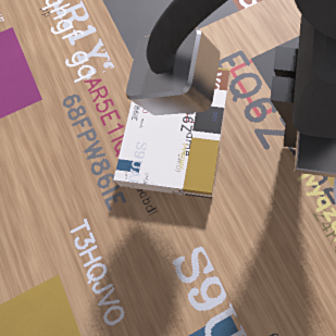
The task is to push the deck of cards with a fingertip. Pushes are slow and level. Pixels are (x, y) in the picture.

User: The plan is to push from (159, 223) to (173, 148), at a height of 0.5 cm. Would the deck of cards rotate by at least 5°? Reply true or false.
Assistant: false
